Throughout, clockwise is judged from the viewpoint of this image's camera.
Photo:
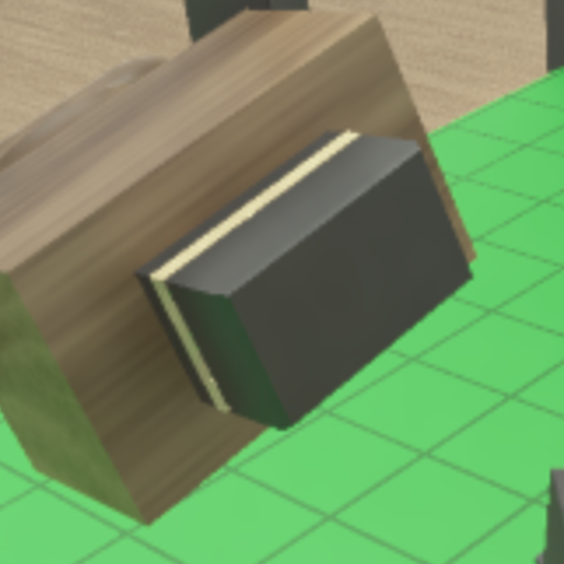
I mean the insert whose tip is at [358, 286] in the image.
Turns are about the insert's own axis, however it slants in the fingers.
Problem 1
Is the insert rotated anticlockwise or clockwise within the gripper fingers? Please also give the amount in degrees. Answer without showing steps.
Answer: anticlockwise, 9 degrees
